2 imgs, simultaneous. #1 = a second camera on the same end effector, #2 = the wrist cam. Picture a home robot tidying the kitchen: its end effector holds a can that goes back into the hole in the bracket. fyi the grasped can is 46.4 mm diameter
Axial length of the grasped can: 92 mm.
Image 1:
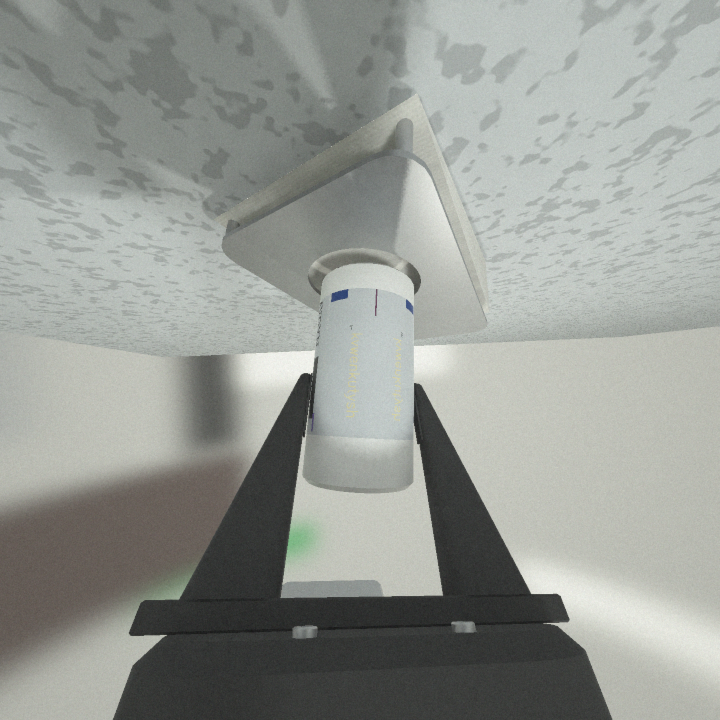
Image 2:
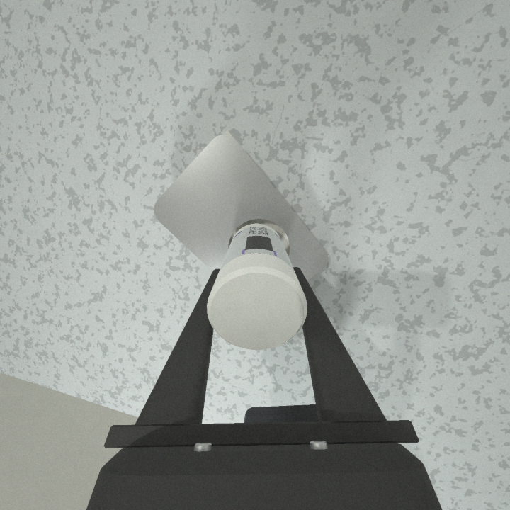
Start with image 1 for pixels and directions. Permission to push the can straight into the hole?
Yes. It's lined up and straight, so guide it straight in.
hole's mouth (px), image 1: (364, 284)
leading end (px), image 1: (367, 287)
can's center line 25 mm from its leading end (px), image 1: (365, 333)
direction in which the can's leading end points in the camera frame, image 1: [0.06, -0.96, 0.26]
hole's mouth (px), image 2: (259, 249)
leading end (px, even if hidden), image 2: (256, 248)
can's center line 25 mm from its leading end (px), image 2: (256, 258)
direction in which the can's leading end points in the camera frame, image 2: [0.01, -0.36, 0.93]
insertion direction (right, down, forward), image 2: [0.00, -0.35, 0.94]
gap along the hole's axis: 0 mm
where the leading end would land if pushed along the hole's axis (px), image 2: (256, 248)
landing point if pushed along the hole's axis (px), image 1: (367, 286)
